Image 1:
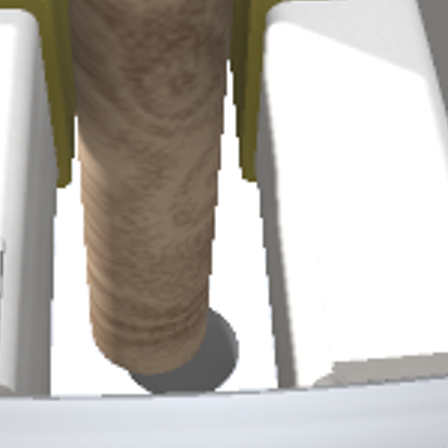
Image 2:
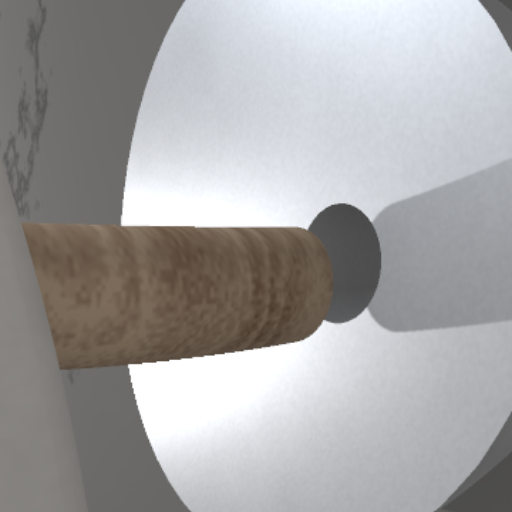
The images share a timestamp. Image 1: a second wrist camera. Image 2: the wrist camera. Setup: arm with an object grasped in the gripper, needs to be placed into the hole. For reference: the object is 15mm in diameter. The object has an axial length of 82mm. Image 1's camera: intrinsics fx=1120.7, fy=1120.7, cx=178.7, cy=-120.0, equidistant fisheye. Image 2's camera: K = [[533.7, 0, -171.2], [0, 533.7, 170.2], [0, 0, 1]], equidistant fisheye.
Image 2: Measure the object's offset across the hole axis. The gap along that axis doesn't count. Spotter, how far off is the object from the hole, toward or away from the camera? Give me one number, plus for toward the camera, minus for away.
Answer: -3.4 mm
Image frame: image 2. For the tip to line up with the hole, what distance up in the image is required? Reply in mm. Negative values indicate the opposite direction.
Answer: +2.4
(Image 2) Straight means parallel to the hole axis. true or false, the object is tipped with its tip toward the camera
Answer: false
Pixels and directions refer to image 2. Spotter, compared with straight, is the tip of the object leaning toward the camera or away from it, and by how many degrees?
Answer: Away from the camera, 2.2°
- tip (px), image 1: [148, 324]
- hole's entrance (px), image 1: [180, 349]
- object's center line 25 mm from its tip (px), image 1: [149, 215]
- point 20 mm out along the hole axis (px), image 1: [180, 267]
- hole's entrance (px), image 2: [338, 263]
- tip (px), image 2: [291, 284]
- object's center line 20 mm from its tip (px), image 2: [183, 292]
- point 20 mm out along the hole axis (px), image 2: [239, 268]
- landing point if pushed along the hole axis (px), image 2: [321, 282]
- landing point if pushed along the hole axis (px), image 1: [149, 349]
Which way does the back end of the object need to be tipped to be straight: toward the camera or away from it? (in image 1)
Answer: The back end needs to be tipped away from the camera.
